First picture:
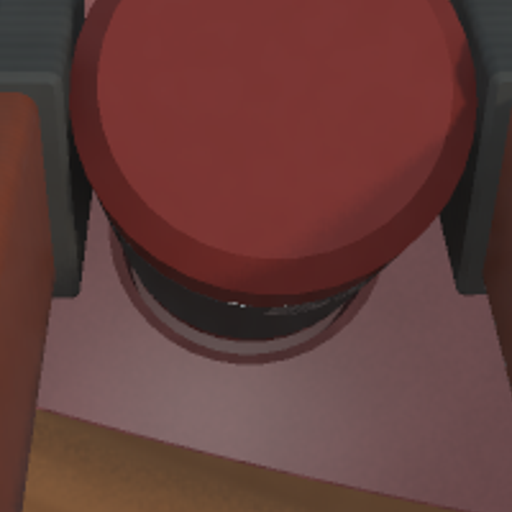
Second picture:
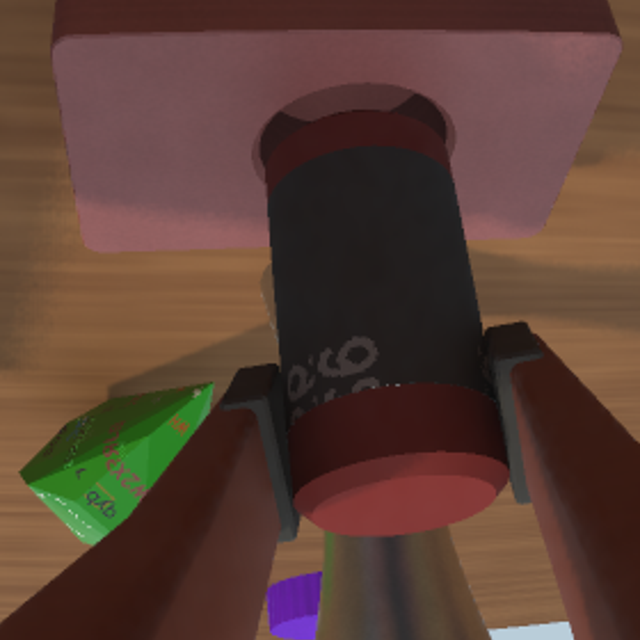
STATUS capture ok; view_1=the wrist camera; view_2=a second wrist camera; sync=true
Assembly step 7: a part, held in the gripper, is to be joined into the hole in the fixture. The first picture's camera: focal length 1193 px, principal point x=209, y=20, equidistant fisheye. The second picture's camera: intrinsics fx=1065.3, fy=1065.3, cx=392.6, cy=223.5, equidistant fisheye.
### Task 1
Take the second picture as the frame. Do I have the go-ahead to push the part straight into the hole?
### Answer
Yes. It's lined up and straight, so slide it straight in.
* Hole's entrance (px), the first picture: x=249, y=224
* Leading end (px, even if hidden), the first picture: x=249, y=218
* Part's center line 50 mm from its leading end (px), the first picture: x=274, y=91
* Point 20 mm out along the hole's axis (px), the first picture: x=256, y=189
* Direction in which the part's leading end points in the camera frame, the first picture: [0.00, 0.32, 0.95]
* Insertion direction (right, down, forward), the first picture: [0.00, 0.32, 0.95]
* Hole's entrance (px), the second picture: x=354, y=150
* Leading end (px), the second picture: x=355, y=159
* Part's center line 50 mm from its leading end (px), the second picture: x=401, y=487
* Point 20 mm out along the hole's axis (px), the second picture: x=370, y=268
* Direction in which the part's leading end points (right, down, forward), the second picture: [-0.13, -0.83, 0.54]
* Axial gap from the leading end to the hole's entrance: 1.2 mm
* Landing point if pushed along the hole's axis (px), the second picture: x=354, y=152
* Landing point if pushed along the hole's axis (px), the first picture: x=249, y=220
